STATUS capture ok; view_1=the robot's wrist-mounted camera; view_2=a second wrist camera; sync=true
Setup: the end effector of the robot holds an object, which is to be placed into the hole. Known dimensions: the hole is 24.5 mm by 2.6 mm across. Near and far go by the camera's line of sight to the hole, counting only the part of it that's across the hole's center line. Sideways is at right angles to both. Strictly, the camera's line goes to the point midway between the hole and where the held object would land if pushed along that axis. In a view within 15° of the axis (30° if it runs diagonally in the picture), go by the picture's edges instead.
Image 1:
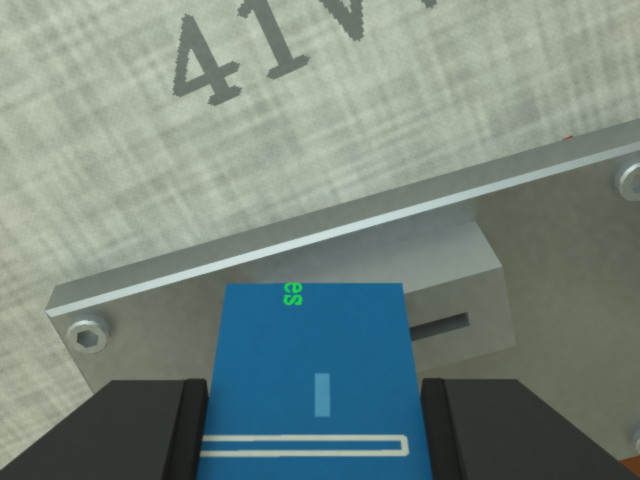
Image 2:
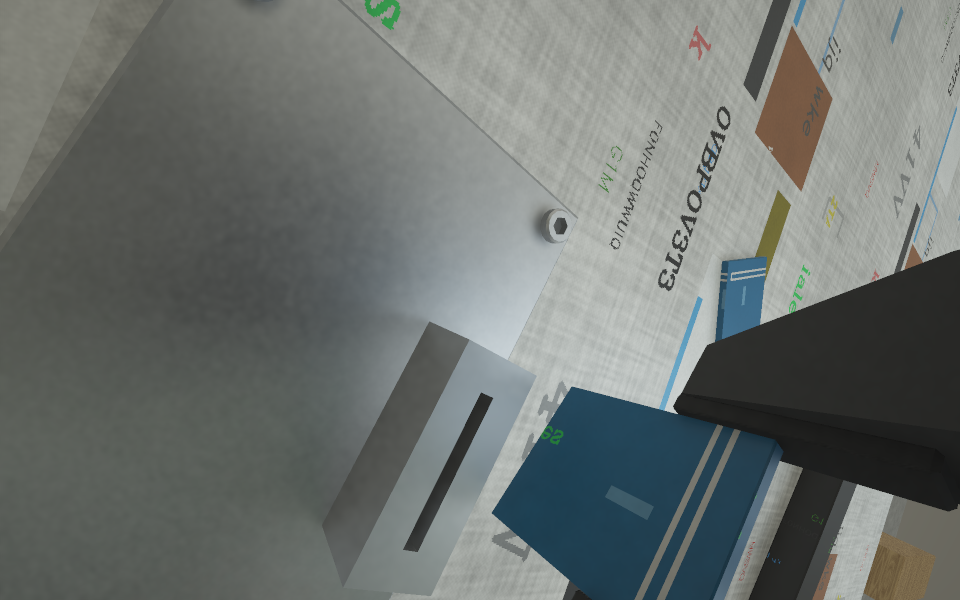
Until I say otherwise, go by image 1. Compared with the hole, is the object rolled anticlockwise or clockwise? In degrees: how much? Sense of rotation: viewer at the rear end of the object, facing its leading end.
15° clockwise
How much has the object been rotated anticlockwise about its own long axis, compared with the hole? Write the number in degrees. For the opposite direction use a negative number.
-15
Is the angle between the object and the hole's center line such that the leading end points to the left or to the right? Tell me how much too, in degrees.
6° right
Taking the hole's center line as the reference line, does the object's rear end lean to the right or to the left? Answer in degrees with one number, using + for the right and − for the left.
-6
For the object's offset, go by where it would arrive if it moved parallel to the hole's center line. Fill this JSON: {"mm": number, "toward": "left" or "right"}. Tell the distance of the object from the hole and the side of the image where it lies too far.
{"mm": 9, "toward": "left"}
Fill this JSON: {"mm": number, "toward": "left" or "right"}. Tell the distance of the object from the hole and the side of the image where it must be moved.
{"mm": 9, "toward": "right"}
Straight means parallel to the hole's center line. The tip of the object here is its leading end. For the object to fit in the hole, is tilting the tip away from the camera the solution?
Yes
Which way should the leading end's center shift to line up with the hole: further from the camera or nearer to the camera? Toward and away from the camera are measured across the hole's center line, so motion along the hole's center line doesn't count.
Further
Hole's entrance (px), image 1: (388, 340)
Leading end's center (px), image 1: (314, 288)
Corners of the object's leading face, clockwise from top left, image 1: (226, 282), (402, 282), (400, 293), (227, 294)
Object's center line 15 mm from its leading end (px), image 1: (314, 369)
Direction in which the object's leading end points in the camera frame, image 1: [-0.01, -0.60, 0.80]
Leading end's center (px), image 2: (537, 449)
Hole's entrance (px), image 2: (449, 471)
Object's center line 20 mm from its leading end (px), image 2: (637, 499)
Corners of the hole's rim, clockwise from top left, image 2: (481, 392), (493, 398), (417, 552), (402, 549)
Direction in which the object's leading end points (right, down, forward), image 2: [-0.49, 0.00, 0.87]
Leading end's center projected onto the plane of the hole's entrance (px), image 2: (532, 445)
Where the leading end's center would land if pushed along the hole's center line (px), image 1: (313, 283)
